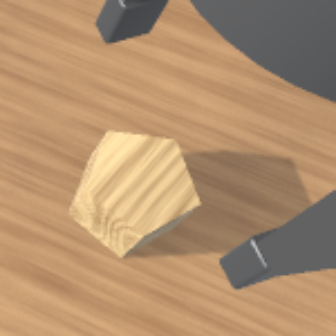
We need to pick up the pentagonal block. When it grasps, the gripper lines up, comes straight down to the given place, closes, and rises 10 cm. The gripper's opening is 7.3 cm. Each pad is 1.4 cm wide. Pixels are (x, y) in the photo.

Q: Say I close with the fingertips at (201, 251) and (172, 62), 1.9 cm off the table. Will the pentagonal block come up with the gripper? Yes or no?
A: No
